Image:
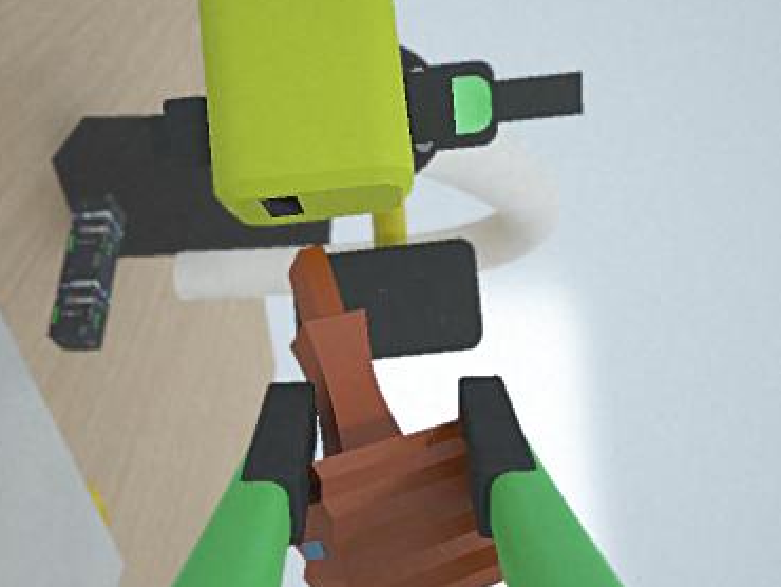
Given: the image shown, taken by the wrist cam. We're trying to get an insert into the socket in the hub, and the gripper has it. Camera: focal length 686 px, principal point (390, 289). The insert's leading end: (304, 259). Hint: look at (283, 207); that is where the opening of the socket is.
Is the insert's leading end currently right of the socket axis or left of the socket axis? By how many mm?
right, 2.6 mm
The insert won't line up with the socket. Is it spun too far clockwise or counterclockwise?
It's spun 20° too far clockwise.
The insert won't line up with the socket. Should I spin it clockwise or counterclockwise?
Spin it 20° counterclockwise.
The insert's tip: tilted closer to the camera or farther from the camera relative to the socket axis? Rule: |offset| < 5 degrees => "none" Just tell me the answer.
farther
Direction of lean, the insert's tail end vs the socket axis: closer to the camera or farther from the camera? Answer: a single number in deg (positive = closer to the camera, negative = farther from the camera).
10
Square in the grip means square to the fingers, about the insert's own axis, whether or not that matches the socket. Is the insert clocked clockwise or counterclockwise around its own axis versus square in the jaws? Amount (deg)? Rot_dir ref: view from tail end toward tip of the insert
clockwise, 19 degrees
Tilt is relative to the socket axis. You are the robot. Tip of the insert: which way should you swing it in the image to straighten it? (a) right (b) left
a
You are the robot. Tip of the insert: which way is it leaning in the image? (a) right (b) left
b
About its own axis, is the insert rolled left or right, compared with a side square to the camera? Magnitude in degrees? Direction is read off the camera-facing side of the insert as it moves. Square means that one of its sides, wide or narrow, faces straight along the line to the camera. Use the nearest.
right, 18 degrees
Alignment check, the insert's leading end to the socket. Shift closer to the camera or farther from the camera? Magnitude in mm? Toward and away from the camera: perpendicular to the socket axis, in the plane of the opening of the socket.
closer, 9.6 mm
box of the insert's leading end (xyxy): [287, 244, 322, 272]
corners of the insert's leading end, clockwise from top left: (298, 248), (322, 244), (310, 268), (287, 272)
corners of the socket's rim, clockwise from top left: (258, 199), (296, 195), (305, 214), (271, 217)
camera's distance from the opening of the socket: 11.2 cm
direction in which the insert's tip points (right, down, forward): [-0.31, -0.91, 0.27]
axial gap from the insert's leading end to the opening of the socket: 6.9 mm
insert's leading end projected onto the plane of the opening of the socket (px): (300, 220)
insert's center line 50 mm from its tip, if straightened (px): (334, 558)
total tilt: 15 degrees
